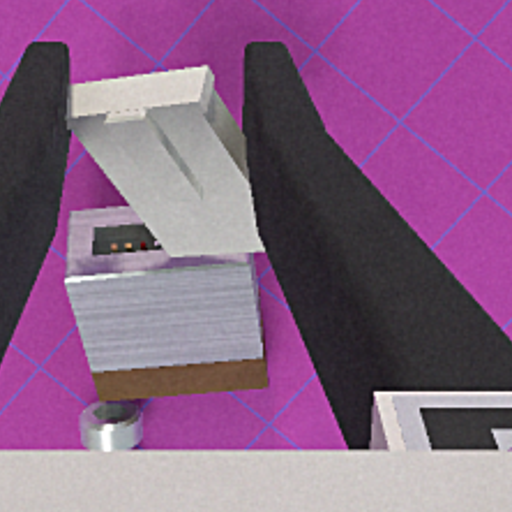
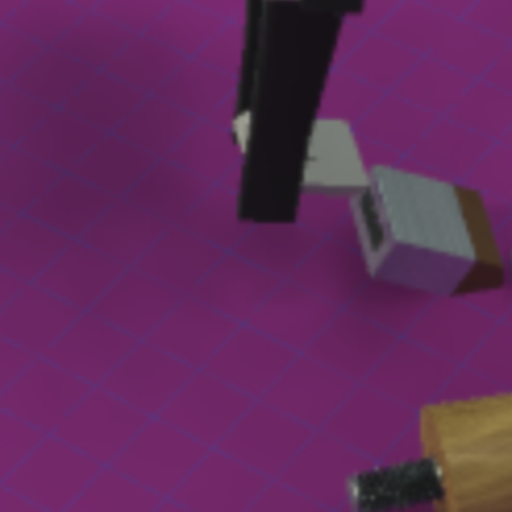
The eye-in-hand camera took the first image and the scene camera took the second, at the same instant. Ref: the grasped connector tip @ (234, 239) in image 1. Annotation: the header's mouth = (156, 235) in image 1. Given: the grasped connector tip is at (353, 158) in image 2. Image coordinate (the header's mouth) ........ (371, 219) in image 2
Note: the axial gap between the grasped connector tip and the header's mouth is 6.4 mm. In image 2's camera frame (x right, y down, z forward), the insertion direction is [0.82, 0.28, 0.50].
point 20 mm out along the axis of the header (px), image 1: (133, 133)
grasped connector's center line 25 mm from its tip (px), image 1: (149, 119)
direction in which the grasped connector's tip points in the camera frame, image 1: [0.43, 0.66, 0.62]
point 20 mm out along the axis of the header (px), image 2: (294, 200)
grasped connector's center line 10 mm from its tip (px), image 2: (320, 156)
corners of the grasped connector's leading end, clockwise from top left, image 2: (336, 130), (348, 121), (370, 186), (358, 196)
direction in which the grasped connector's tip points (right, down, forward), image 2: [0.68, 0.11, 0.72]
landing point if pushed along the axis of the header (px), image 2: (377, 165)
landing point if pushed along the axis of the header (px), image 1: (239, 270)
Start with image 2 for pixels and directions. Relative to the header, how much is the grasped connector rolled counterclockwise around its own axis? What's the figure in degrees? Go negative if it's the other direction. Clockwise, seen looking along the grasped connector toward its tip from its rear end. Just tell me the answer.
-14
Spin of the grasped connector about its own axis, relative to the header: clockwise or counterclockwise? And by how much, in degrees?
clockwise, 14°
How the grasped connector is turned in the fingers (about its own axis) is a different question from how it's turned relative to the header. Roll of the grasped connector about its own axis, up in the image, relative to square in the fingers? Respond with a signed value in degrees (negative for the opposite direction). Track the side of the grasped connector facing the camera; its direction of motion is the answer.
-14
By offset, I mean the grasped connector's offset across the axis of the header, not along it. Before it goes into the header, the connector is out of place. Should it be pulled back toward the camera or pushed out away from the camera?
Pulled back
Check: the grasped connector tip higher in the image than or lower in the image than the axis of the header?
higher
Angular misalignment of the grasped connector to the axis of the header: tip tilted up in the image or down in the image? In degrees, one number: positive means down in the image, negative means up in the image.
-9
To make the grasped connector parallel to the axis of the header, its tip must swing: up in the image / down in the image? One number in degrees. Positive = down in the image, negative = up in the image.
9
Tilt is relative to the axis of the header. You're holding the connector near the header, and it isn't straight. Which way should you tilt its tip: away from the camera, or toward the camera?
toward
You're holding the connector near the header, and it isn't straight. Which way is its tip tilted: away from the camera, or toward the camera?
away
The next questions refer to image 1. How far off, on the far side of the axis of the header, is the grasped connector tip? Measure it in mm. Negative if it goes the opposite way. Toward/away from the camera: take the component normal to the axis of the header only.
-8.4
